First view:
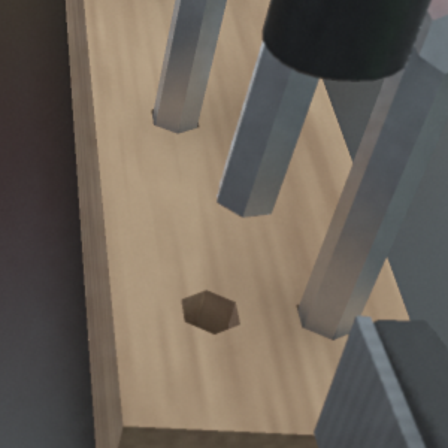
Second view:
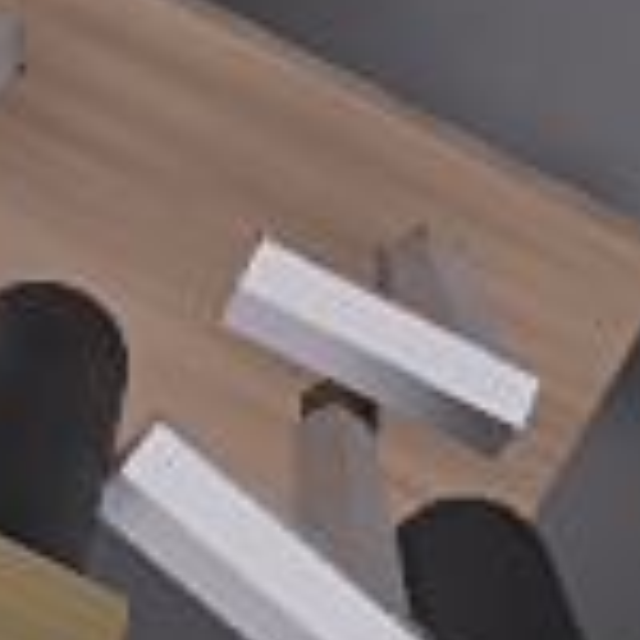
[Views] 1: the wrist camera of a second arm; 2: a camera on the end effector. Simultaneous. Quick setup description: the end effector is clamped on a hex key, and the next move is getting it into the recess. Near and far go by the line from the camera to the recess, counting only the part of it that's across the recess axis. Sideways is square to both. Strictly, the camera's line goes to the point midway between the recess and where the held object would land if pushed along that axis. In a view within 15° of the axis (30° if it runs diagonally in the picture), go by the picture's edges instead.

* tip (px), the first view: (244, 202)
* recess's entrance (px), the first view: (210, 311)
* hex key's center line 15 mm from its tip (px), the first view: (280, 89)
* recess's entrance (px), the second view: (341, 414)
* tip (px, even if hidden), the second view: (331, 445)
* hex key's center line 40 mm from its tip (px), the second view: (346, 593)
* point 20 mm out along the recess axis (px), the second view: (351, 480)
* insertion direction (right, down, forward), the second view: [0.06, -0.22, 0.97]
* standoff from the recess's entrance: 16.1 mm
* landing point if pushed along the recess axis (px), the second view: (325, 395)
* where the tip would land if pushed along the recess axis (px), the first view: (215, 300)
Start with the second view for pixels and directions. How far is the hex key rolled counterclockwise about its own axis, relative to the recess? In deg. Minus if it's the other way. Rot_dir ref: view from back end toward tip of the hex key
-13.2
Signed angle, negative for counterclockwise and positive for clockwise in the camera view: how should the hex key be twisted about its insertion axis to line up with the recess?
-13.2°
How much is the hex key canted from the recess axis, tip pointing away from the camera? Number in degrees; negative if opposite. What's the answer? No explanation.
+2.7
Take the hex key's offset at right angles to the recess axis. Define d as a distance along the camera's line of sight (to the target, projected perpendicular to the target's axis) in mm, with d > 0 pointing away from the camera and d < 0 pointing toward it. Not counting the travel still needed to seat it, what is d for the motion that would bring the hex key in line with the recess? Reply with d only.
2.0
